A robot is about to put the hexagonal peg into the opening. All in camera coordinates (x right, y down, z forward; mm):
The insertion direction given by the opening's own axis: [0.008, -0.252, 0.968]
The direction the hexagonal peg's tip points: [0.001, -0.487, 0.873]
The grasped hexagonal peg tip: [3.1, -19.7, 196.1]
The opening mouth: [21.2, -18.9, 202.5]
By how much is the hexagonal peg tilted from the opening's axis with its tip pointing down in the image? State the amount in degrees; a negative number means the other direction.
-15

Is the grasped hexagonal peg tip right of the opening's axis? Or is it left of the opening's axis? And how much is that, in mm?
18 mm left

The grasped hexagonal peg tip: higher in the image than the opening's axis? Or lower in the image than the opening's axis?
Higher
